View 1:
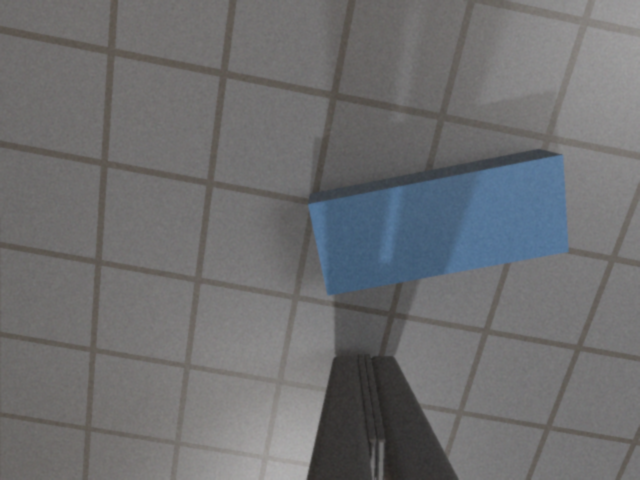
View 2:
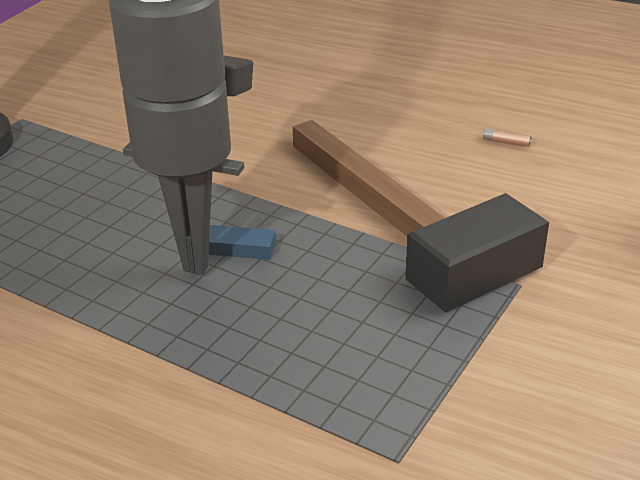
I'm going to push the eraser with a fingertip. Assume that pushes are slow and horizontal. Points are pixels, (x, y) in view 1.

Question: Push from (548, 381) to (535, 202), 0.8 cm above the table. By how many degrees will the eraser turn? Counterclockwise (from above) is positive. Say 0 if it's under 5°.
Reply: 28
